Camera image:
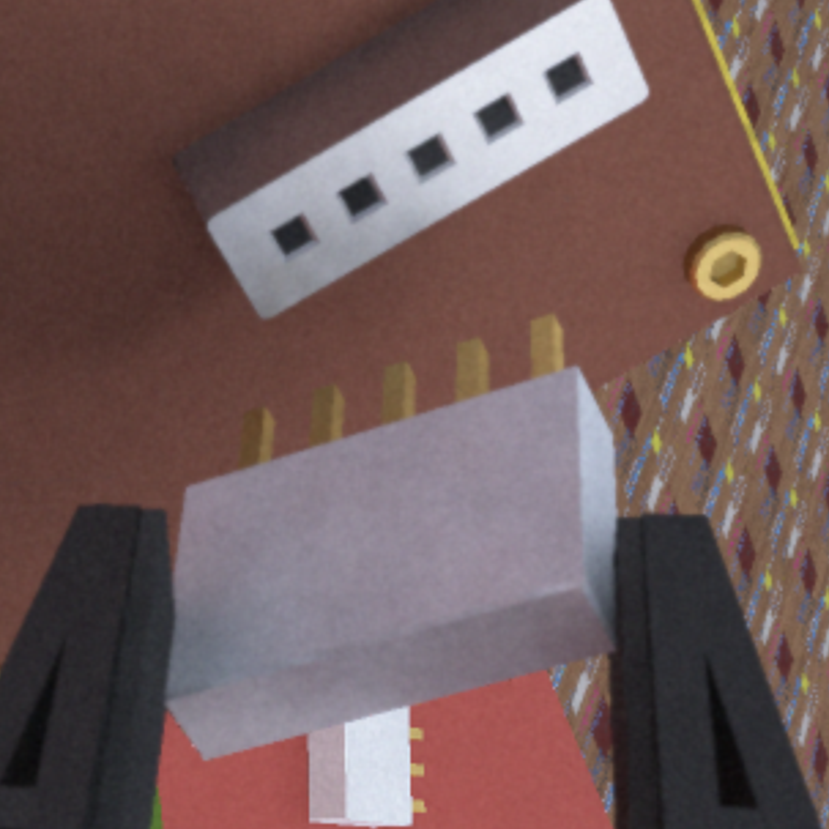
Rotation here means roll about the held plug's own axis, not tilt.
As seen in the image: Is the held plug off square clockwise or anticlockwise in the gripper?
Anticlockwise
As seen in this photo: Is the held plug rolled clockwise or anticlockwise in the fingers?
Anticlockwise
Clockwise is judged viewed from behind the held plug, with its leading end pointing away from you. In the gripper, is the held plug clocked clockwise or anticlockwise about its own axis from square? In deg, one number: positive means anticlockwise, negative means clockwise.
23
